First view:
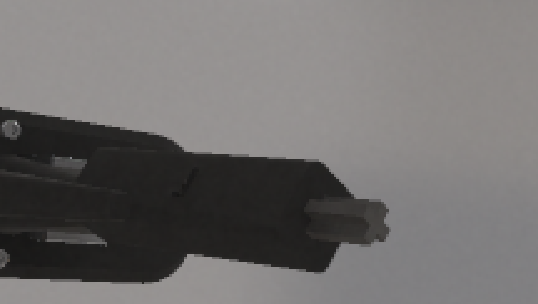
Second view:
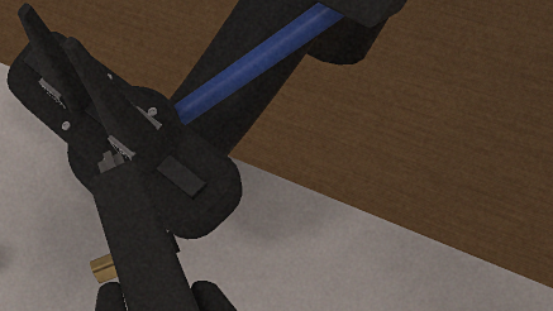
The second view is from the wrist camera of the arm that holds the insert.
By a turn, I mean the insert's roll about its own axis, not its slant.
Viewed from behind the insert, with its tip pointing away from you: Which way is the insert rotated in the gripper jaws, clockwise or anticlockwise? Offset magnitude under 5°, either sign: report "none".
Anticlockwise
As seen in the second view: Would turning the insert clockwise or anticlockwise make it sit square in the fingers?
Clockwise
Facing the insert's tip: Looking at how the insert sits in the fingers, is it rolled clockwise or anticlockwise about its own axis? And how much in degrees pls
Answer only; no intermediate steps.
30° clockwise
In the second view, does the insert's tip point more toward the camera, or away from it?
Away
